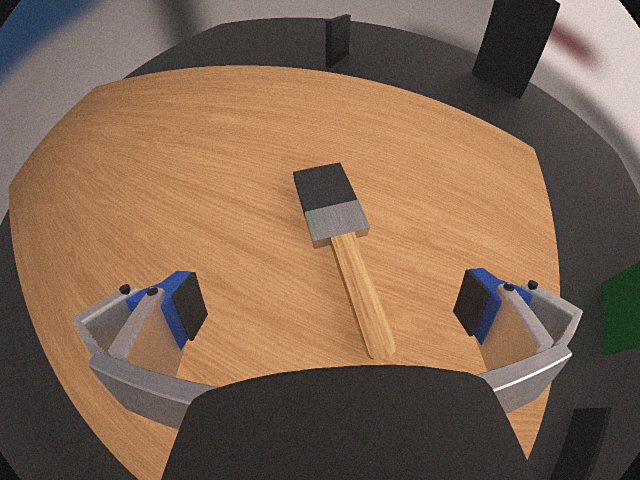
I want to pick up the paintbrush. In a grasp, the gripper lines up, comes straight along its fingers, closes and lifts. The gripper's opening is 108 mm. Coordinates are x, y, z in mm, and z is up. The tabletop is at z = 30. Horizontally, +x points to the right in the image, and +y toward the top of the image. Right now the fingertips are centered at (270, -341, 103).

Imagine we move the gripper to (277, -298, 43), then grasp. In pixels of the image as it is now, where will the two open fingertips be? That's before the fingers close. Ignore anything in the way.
(261, 257) and (414, 255)

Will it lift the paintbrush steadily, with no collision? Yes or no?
Yes
